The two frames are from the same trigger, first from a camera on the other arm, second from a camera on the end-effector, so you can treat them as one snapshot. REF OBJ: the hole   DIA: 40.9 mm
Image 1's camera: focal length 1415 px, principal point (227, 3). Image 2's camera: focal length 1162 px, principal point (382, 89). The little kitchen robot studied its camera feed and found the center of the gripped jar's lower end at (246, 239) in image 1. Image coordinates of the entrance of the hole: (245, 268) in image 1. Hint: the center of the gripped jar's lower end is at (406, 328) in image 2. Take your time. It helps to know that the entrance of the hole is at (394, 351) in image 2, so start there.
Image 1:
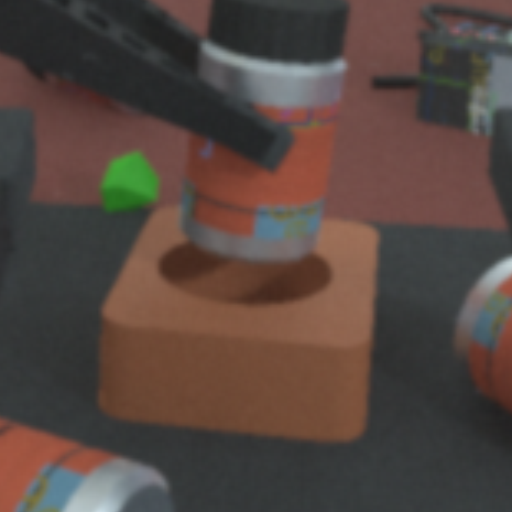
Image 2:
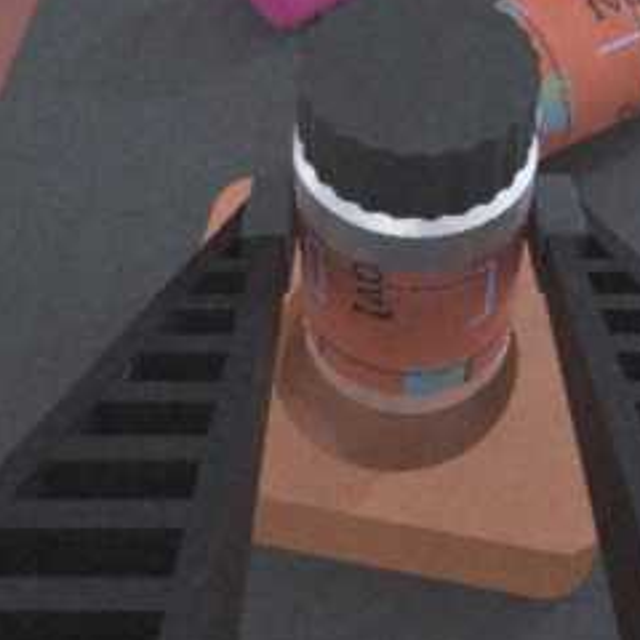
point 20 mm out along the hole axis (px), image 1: (249, 186)
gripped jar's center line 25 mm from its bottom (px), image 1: (261, 136)
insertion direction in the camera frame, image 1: [-0.05, 0.98, 0.21]
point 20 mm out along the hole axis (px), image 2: (395, 288)
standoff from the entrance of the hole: 8.0 mm
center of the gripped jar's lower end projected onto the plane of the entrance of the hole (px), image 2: (406, 351)
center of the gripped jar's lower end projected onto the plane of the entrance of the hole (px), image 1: (245, 271)

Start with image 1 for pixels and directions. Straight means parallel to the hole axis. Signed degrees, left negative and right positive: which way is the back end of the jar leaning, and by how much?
+5°

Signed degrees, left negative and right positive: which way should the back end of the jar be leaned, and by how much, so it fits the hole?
-5°

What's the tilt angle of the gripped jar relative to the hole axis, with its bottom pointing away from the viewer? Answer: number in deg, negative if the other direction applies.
0

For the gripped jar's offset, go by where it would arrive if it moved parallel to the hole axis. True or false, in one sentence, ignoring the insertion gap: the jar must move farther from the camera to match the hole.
True, it must move farther from the camera.

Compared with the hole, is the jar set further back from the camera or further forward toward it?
Further forward

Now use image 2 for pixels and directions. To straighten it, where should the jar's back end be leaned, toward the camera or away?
It should be leaned toward the camera.
